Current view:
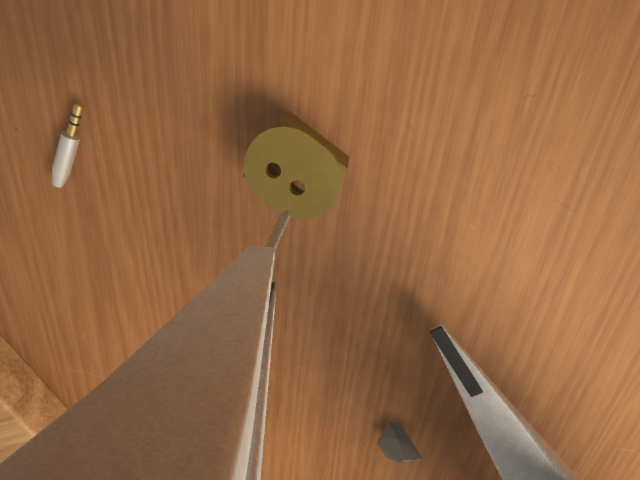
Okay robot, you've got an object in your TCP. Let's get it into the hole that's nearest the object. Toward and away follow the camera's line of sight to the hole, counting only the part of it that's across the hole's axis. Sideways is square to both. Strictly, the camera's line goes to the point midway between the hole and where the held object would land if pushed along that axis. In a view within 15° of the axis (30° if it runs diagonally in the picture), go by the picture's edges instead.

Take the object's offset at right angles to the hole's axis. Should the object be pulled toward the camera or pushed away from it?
pushed
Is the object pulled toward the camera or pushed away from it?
pulled
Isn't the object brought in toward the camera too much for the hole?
Yes
